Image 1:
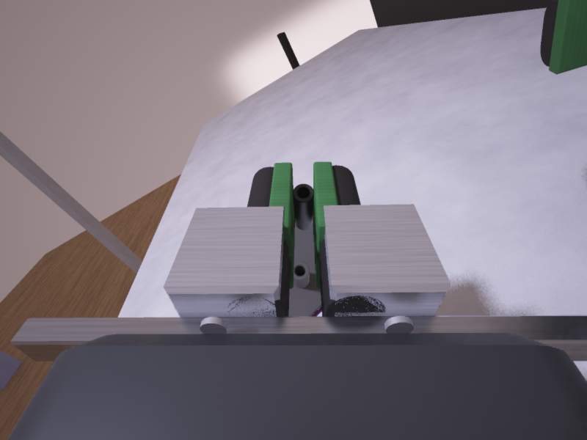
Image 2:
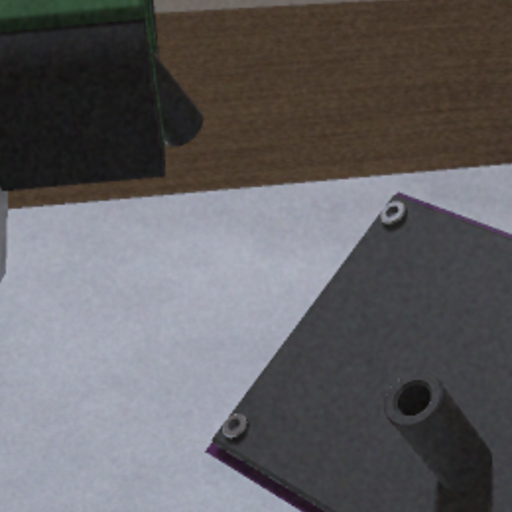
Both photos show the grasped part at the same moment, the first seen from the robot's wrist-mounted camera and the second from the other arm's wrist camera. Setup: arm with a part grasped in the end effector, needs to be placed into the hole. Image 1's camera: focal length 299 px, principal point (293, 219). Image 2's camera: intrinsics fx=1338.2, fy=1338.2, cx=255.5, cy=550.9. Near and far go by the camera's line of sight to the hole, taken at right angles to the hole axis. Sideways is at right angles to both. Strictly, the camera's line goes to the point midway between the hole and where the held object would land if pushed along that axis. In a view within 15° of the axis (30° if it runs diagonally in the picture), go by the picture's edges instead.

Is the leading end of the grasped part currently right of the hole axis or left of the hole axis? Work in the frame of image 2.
Left
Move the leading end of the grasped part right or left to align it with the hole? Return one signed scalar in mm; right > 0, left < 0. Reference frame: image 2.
+2
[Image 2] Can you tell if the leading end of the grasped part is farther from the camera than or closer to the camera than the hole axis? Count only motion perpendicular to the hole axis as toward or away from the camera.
Closer
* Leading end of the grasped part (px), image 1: (303, 222)
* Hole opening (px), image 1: (300, 270)
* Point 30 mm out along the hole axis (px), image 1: (299, 257)
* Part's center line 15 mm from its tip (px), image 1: (303, 204)
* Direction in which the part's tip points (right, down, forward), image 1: [0.04, 0.39, 0.92]
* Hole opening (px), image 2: (412, 398)
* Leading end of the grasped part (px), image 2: (183, 128)
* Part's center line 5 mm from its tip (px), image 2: (164, 104)
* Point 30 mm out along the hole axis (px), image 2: (345, 312)
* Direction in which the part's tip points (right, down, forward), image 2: [0.48, 0.40, 0.78]
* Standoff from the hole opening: 83 mm
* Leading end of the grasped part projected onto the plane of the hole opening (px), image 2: (409, 411)
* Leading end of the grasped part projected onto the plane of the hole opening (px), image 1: (304, 272)
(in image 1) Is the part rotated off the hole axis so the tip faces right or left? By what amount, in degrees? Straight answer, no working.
0 degrees
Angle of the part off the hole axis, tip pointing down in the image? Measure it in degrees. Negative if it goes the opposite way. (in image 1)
0
